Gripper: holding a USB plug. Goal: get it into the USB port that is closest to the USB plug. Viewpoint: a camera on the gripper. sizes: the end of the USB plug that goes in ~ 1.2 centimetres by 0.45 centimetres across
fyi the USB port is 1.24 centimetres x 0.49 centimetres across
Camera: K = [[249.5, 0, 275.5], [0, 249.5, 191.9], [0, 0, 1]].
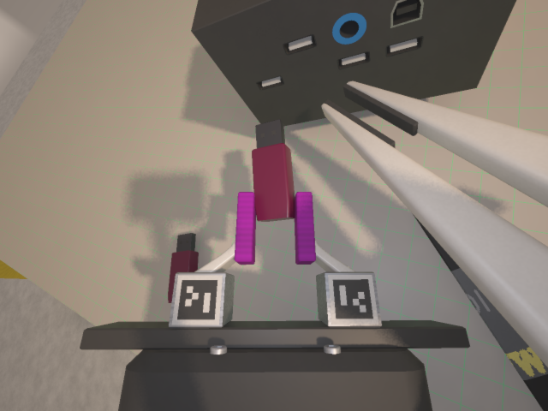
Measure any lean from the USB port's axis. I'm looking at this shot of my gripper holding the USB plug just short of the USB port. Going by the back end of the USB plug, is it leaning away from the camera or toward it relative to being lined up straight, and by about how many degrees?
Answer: Away from the camera, 8°
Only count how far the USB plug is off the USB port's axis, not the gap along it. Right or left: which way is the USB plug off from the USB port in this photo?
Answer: It's off to the right.
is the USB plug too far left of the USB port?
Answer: no
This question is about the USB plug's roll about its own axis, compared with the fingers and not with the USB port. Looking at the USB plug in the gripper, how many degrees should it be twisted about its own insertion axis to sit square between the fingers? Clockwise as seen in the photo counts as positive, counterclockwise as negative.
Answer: 22°
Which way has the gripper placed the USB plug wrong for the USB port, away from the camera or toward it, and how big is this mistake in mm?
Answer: Toward the camera, 1.6 mm.
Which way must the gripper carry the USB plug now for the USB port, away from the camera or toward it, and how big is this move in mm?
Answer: Away from the camera, 1.6 mm.
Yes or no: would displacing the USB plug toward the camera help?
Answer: No
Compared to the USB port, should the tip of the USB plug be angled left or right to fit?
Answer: Right.
